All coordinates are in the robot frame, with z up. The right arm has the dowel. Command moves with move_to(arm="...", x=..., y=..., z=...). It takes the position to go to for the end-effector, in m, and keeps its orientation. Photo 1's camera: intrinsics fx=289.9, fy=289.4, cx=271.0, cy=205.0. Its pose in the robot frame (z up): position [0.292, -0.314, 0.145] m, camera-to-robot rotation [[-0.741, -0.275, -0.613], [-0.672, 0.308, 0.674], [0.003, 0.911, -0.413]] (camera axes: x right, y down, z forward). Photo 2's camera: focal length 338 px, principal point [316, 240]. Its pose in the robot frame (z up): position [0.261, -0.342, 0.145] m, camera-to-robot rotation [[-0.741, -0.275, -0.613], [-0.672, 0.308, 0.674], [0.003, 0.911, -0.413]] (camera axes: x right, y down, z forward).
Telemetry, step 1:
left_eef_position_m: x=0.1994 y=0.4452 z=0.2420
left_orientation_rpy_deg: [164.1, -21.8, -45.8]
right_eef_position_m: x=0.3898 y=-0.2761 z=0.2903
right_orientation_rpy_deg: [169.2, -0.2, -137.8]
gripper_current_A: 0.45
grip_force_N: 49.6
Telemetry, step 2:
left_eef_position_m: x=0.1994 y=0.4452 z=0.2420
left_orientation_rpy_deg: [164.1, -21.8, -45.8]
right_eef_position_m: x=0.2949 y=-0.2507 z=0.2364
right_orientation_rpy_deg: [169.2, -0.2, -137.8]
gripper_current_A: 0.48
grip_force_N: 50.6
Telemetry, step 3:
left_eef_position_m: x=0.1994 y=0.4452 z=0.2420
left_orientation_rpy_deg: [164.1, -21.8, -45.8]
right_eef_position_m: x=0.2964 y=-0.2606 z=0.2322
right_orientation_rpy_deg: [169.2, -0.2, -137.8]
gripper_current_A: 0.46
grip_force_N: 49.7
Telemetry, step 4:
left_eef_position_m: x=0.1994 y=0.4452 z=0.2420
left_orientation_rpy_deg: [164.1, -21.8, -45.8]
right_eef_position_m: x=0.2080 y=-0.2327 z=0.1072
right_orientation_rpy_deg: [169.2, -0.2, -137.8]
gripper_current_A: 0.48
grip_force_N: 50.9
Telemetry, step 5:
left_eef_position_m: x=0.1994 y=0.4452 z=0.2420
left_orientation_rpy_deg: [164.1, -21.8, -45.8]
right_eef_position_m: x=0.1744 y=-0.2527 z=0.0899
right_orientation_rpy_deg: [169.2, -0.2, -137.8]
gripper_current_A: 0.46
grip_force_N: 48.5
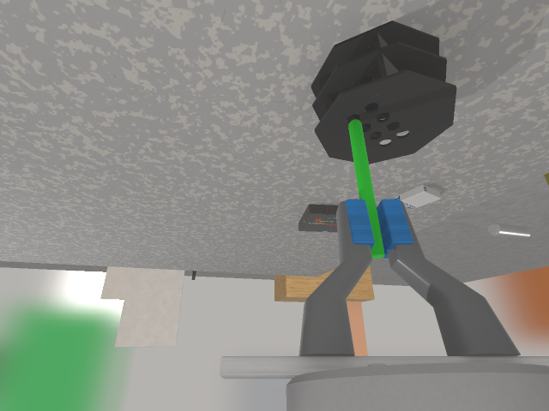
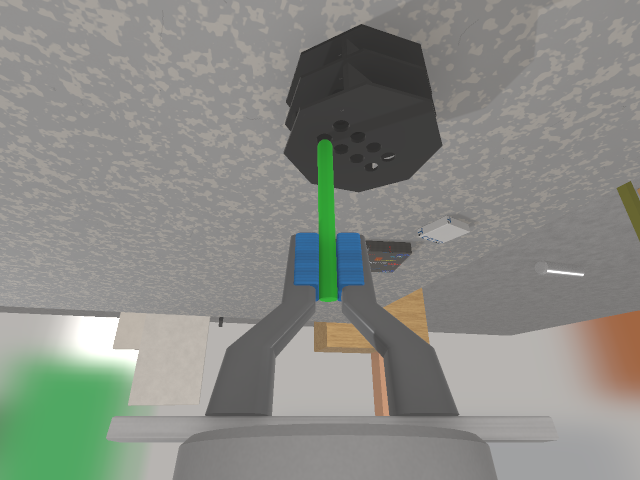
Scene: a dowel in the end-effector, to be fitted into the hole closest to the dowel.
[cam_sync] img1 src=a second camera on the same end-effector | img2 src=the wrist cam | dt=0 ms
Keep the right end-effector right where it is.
move_to(arm="right", x=0.1744, y=-0.2527, z=0.0899)
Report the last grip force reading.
48.5 N
